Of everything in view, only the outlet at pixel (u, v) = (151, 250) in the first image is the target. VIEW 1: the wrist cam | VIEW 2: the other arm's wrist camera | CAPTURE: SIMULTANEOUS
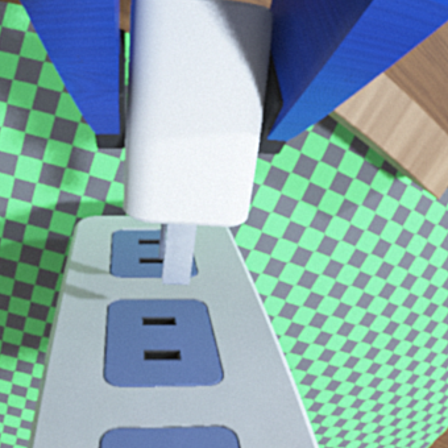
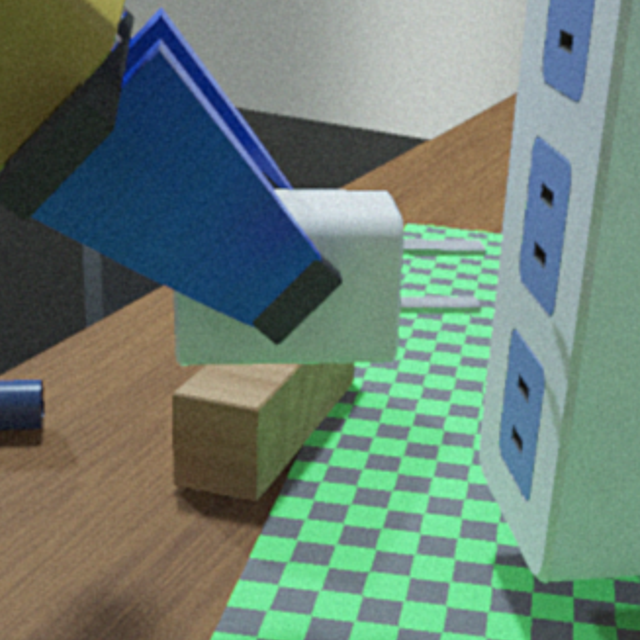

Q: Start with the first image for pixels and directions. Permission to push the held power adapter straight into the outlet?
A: Not yet. Swing the held power adapter's back end 2 deg left, pivoting on its tip. Shift the held power adapter 6 mm left and 30 mm away from the camera. Then slide it straight in.

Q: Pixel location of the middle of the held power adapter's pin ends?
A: (172, 270)

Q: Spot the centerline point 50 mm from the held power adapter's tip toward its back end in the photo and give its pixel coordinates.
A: (191, 60)

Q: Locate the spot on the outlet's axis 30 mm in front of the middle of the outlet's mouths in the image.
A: (154, 159)

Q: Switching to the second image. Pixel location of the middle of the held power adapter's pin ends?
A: (481, 276)

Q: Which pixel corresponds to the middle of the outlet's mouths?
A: (520, 414)

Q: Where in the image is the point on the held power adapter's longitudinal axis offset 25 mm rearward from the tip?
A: (362, 276)

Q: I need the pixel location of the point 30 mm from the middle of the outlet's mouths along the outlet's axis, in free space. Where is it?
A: (386, 417)

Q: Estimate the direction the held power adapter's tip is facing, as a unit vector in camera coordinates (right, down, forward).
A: [0.98, -0.02, 0.21]

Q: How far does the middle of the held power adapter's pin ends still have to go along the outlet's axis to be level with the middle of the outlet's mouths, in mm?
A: 11 mm

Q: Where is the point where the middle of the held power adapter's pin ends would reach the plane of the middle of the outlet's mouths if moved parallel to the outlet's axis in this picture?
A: (531, 277)

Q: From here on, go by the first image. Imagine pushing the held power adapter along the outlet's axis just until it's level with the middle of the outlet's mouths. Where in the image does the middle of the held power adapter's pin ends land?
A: (170, 306)

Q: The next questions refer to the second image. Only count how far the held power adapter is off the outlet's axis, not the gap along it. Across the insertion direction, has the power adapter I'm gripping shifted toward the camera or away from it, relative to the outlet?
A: It has shifted toward the camera.

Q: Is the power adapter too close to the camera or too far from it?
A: Too close

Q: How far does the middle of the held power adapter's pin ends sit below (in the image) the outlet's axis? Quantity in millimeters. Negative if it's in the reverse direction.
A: -30
